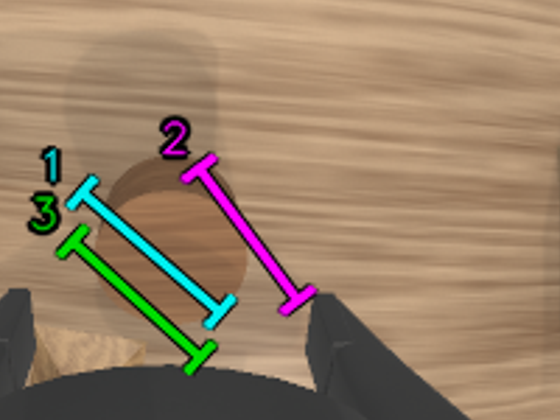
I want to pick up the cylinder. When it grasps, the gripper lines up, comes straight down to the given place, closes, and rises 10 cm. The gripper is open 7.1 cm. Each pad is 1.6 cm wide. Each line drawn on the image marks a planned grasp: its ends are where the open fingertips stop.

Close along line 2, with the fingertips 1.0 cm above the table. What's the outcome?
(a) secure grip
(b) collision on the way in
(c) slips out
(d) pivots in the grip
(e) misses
b
